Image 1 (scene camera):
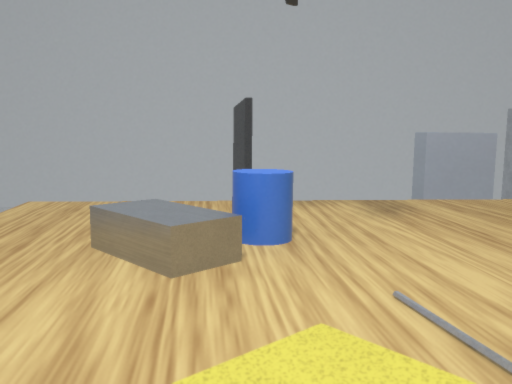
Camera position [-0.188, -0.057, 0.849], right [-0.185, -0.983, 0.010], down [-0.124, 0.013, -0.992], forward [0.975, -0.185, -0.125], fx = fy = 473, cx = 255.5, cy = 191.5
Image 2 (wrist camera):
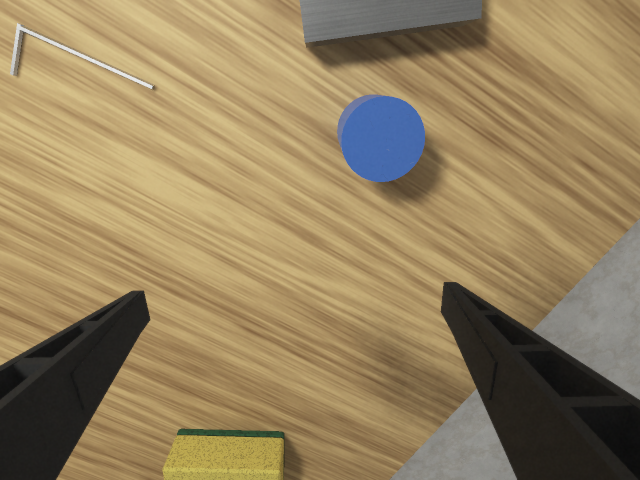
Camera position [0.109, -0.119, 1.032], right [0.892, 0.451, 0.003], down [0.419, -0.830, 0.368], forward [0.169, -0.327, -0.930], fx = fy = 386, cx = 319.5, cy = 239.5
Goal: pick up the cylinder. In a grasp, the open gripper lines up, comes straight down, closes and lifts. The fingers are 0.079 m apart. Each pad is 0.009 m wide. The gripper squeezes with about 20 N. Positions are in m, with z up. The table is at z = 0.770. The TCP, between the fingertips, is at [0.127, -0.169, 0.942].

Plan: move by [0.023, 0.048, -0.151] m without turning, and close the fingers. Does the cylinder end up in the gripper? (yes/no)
yes

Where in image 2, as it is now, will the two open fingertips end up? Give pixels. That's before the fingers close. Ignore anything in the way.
[312, 127] and [444, 123]
